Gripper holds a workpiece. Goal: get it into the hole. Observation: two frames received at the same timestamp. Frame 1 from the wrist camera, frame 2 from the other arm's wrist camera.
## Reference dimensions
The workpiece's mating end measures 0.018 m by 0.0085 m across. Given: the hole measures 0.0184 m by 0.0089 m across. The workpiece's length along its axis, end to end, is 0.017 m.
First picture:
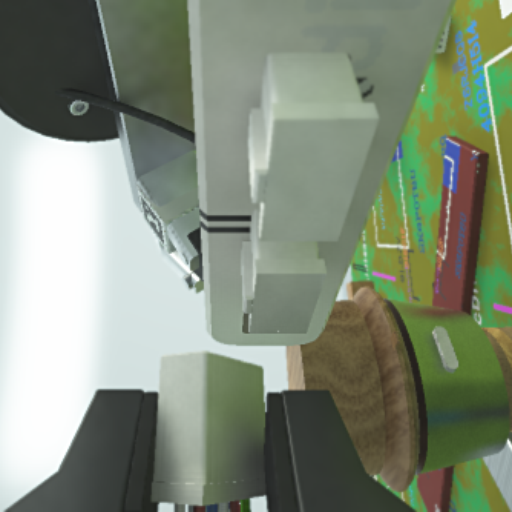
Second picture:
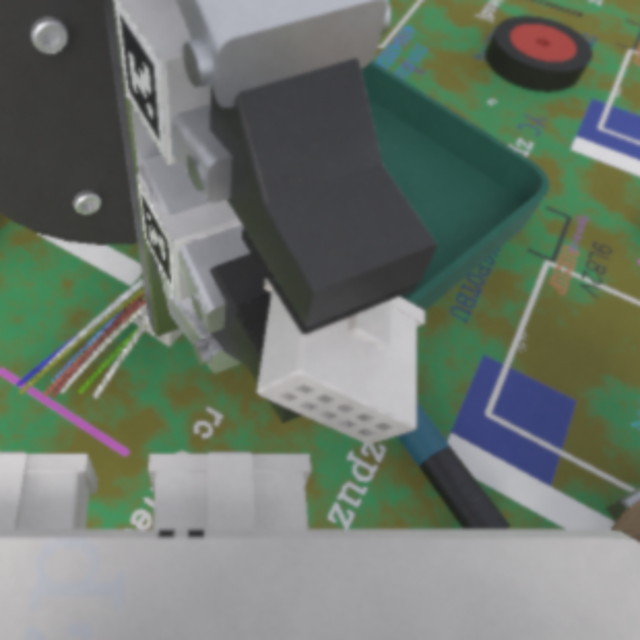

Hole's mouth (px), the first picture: (265, 315)
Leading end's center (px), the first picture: (214, 360)
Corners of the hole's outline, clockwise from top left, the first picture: (245, 294), (293, 294), (283, 333), (241, 333)
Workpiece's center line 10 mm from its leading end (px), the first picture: (214, 435)
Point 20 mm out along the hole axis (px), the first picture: (273, 430)
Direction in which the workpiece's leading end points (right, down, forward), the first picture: [0.01, -0.84, 0.55]
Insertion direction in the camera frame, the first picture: [0.01, -0.73, 0.69]
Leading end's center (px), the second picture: (336, 411)
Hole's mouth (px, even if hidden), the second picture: (458, 553)
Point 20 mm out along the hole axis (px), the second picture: (425, 397)
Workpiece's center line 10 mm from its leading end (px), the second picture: (341, 339)
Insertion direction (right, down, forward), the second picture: [0.00, 0.82, -0.57]
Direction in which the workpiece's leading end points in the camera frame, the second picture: [-0.18, 0.81, -0.56]
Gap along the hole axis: 13.6 mm
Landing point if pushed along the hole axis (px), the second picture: (352, 531)
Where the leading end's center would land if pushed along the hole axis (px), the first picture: (215, 280)
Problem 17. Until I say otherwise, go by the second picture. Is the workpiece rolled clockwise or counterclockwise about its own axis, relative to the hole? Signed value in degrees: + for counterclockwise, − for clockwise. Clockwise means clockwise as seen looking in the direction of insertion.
31.5
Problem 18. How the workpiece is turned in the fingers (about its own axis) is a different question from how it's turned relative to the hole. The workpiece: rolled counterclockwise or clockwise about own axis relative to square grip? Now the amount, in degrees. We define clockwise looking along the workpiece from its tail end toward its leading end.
31.5° counterclockwise
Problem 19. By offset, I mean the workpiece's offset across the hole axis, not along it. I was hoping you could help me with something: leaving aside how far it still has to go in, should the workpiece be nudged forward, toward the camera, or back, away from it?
back
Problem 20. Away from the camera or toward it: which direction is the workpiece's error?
Toward the camera.
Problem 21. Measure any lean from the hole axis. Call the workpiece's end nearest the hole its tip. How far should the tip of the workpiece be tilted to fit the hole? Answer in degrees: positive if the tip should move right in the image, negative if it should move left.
+10.0°
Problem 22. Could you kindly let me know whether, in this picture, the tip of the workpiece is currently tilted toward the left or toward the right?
The tip is tilted toward the left.
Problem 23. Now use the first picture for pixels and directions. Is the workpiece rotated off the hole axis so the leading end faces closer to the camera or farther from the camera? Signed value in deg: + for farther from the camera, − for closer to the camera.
-10.4
